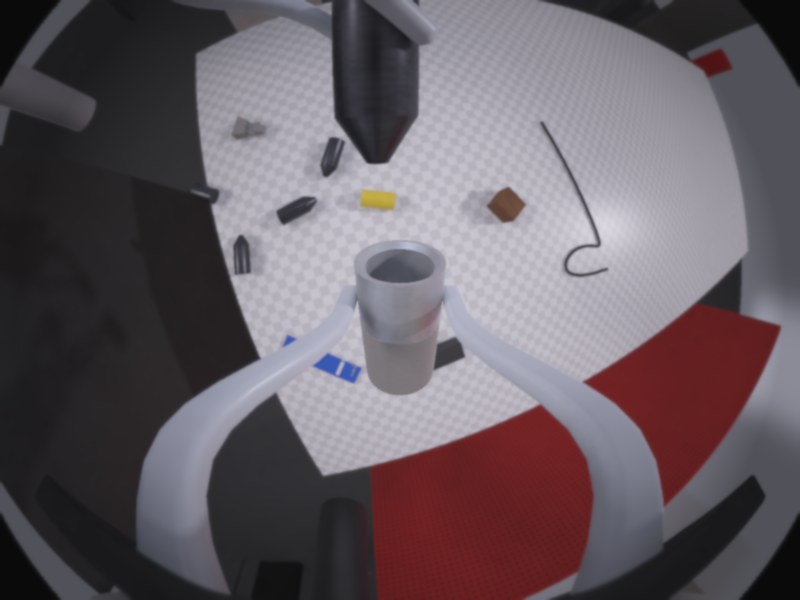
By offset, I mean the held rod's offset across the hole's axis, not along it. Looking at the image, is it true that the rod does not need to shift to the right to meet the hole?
No
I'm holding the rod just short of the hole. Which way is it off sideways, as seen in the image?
Left.
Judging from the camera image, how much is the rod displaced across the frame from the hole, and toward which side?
5 mm toward the left
